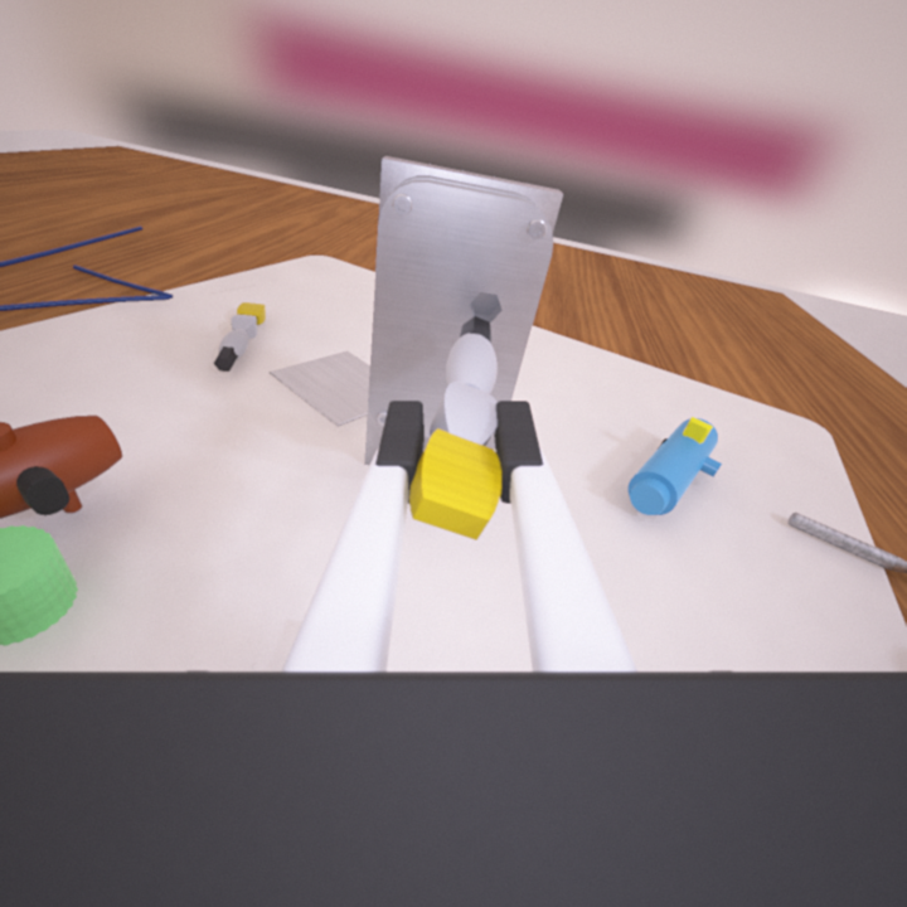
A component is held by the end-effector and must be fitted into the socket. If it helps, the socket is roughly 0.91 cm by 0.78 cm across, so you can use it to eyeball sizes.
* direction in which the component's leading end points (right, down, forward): [0.09, -0.61, 0.79]
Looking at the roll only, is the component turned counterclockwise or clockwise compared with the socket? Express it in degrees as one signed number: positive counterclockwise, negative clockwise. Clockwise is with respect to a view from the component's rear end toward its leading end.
-12
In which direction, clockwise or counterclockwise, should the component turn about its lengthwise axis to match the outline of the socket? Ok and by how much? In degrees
12 deg counterclockwise
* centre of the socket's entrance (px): (485, 307)
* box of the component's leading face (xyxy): [463, 316, 490, 343]
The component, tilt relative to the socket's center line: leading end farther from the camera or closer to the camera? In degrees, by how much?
0 deg
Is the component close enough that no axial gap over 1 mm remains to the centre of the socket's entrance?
no
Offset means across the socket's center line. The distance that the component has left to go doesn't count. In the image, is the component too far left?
Yes
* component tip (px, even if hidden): (477, 330)
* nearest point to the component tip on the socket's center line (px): (487, 319)
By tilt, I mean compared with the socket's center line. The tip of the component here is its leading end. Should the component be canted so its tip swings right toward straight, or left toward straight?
Left
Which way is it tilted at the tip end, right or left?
right
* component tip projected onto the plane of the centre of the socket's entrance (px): (476, 318)
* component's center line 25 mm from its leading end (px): (470, 377)
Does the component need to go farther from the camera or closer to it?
Closer to the camera, by 2.7 mm.
